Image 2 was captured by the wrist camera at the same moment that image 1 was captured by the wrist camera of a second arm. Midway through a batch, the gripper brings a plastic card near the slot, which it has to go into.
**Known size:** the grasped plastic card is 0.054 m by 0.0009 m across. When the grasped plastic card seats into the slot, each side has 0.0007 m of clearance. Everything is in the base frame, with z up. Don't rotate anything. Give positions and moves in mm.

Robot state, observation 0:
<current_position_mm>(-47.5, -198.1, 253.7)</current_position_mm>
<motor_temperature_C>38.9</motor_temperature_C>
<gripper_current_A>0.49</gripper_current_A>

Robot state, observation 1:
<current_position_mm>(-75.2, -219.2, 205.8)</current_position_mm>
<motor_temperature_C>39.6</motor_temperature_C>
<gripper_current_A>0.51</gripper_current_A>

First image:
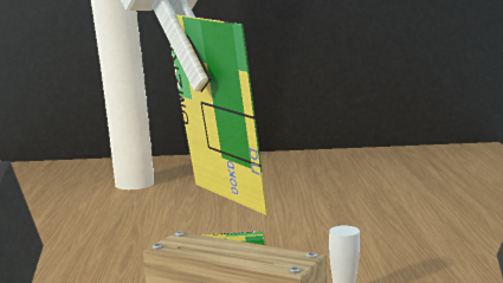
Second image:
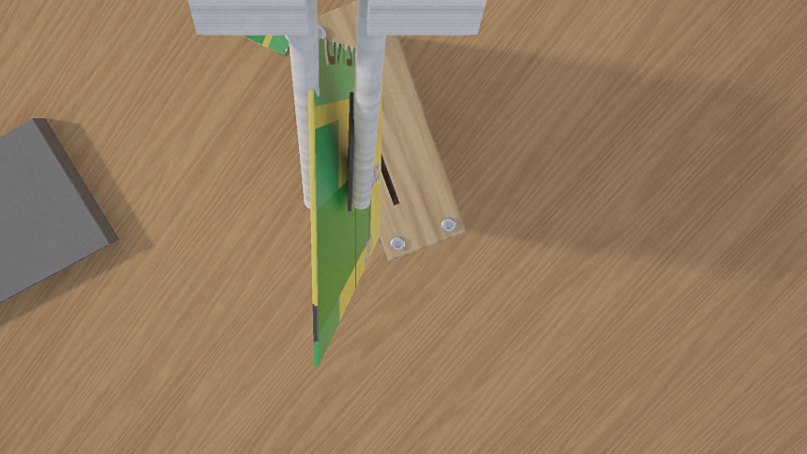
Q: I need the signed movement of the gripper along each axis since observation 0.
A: (-27.7, -21.1, -47.9)
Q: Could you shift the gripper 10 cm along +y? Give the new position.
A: (-75.2, -119.2, 205.8)
